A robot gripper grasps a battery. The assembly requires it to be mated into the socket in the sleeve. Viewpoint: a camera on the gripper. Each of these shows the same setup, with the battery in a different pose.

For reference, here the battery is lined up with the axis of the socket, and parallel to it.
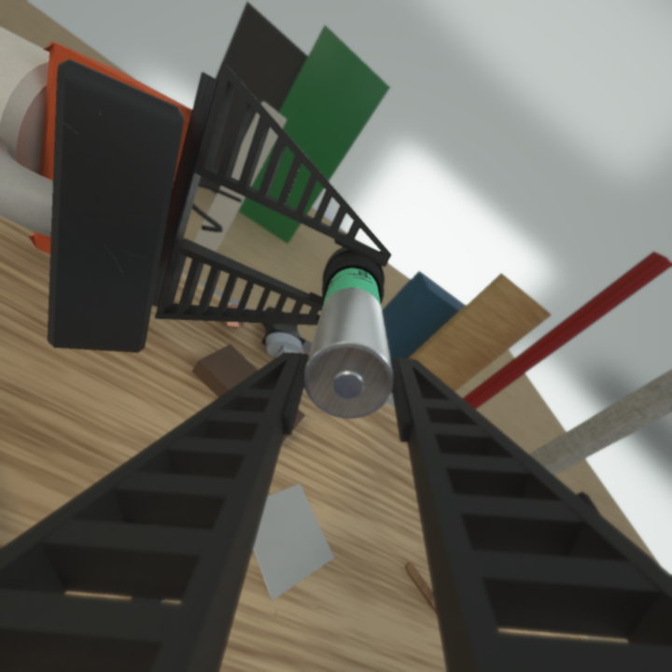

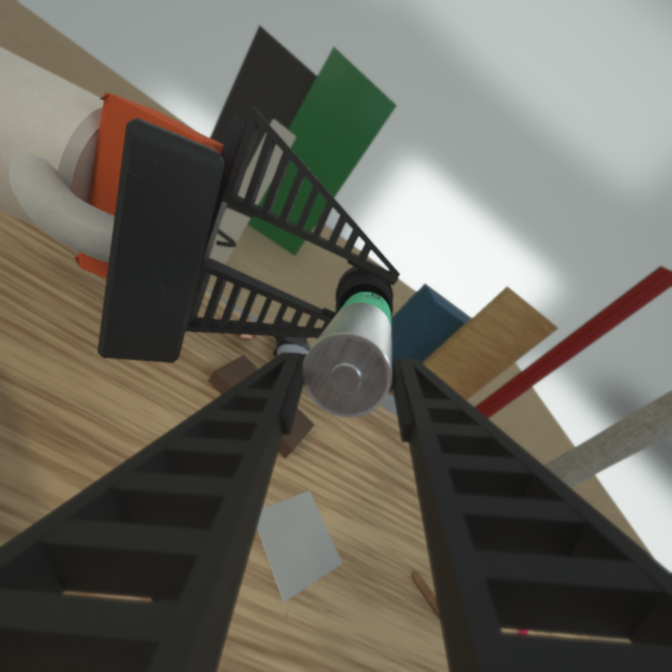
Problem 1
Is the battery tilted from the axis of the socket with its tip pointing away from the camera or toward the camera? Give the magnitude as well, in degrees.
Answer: away, 8°
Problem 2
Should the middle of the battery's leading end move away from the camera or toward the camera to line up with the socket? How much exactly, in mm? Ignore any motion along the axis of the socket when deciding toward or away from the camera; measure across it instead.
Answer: 0 mm
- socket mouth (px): [364, 309]
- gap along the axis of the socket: 10 mm

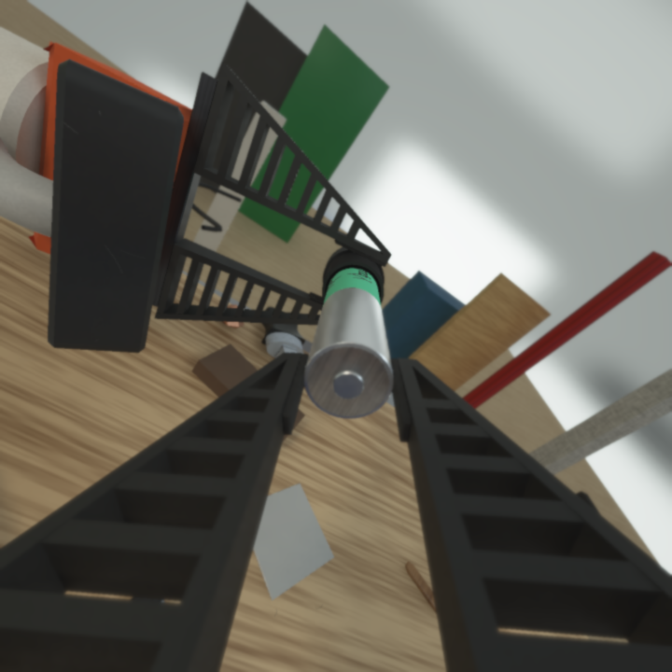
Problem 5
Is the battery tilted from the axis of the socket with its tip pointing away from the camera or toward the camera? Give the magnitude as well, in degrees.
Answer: 0°
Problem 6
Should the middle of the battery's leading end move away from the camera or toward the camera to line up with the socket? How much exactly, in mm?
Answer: 0 mm
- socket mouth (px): [352, 292]
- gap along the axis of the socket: 0 mm

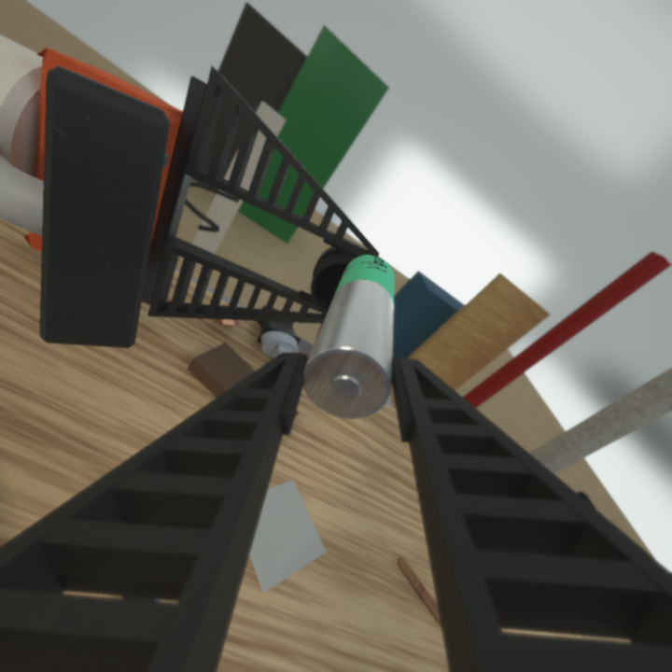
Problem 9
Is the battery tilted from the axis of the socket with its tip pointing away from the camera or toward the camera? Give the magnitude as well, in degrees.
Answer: toward, 6°
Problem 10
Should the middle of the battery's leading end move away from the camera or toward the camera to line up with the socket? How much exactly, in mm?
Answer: away, 6 mm
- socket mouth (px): [340, 290]
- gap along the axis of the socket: 4 mm

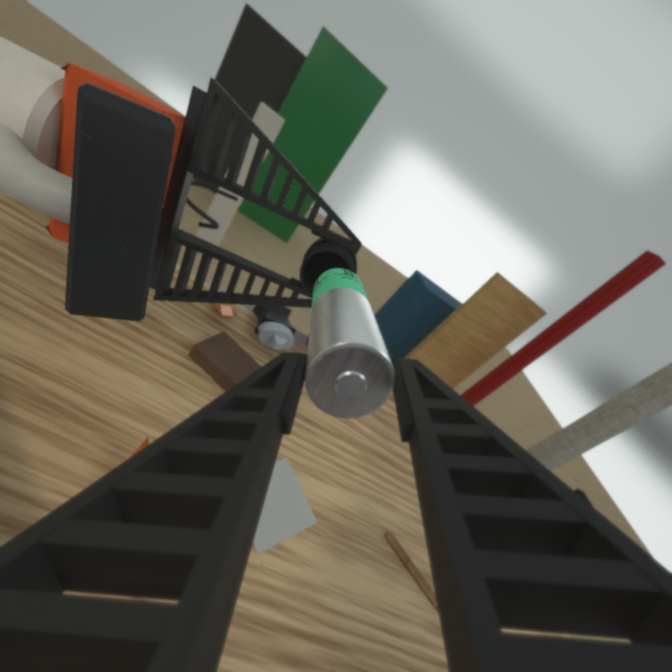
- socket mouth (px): [326, 276]
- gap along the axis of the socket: 22 mm
